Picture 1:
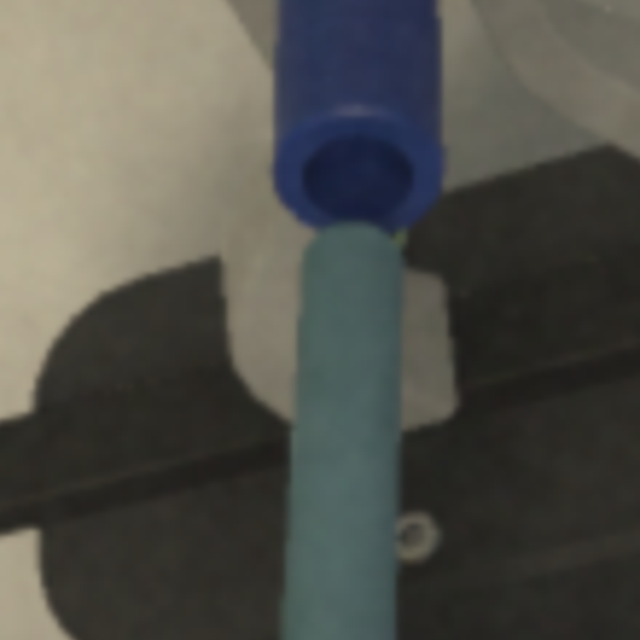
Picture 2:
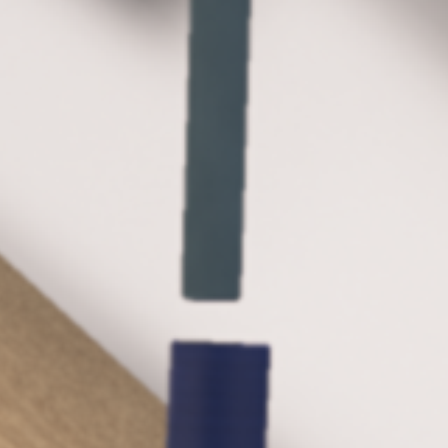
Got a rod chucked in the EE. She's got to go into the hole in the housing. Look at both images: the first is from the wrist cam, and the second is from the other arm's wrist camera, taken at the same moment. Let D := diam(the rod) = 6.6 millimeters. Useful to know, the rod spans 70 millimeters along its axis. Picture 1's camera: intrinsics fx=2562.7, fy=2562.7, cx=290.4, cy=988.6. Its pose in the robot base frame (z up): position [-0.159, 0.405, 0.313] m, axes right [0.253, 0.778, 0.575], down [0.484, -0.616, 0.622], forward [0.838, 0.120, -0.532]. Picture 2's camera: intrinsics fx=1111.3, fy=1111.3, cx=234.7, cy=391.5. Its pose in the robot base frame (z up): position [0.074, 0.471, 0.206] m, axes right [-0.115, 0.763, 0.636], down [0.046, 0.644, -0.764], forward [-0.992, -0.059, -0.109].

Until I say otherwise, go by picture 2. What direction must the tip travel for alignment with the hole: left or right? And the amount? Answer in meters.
0.0013 m right
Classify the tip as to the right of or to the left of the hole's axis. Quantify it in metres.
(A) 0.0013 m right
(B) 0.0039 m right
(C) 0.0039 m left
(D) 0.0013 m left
D
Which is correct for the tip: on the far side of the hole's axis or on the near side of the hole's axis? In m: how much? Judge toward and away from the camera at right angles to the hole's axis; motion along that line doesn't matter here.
0.0024 m to the near side
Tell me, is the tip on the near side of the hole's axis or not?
Yes
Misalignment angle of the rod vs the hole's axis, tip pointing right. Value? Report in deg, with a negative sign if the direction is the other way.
1
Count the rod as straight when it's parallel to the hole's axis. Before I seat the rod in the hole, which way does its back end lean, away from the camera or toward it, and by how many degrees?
Away from the camera, by 2 degrees.
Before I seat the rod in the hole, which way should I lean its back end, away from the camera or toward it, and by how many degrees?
Toward the camera, by 2 degrees.
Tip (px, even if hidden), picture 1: [352, 258]
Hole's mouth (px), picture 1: [357, 179]
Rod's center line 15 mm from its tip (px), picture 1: [346, 431]
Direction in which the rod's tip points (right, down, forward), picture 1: [0.04, -0.85, 0.52]
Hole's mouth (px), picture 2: [221, 341]
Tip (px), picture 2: [210, 301]
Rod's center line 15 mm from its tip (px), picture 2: [215, 158]
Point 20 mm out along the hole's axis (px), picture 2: [229, 154]
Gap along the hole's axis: 0.0042 m
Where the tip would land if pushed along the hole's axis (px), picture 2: [209, 341]
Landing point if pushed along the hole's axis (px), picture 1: [352, 211]
